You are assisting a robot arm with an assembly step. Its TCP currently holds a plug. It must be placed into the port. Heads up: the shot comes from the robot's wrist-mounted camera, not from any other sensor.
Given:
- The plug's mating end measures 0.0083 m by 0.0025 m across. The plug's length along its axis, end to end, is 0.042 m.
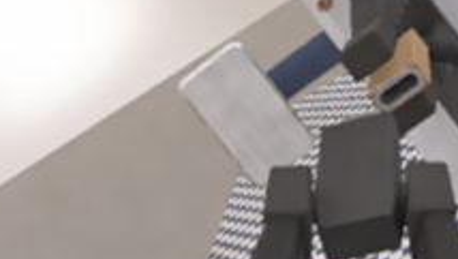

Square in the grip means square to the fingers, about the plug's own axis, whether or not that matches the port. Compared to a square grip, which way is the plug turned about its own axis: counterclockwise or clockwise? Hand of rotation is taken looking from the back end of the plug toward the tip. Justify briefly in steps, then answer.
Across its tip, its midline runs from (340, 123) to (381, 114)
Square in the fingers, that would run from (339, 119) to (382, 118)
So it's rolled about 13° counterclockwise
Answer: counterclockwise
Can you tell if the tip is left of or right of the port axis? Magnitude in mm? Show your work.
Tip at (360, 118), port at (399, 89)
Gap along the axis ≈ 1.1 mm
Pushed straight in, it lands at (361, 117)
Its miss has a component of 36.0 px left
Scale that way ≈ 5.24 px/mm
Offset = 36.0 / 5.24 = 6.9 mm
Answer: left, 6.9 mm
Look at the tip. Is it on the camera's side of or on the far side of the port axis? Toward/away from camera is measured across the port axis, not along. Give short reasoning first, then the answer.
Tip at (360, 118), port at (399, 89)
Gap along the axis ≈ 1.1 mm
Pushed straight in, it lands at (361, 117)
Its miss has a component of 30.3 px away from the camera
Scale that way ≈ 4.96 px/mm
Offset = 30.3 / 4.96 = 6.1 mm
Answer: far side
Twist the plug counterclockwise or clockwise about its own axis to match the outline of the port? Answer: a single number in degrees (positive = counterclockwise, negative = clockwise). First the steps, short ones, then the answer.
Across its tip, its midline runs from (340, 123) to (381, 114)
Matched to the port, that would run from (344, 130) to (377, 106)
So it's rolled about 23° clockwise
Answer: 23
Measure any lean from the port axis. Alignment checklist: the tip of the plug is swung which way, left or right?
left
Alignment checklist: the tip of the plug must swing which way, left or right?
right
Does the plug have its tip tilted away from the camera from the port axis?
no
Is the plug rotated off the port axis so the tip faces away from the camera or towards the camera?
towards
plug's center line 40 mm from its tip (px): (359, 231)
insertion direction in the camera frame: [0.04, -0.27, 0.96]
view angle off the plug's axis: 25°
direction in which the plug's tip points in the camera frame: [0.01, -0.35, 0.94]
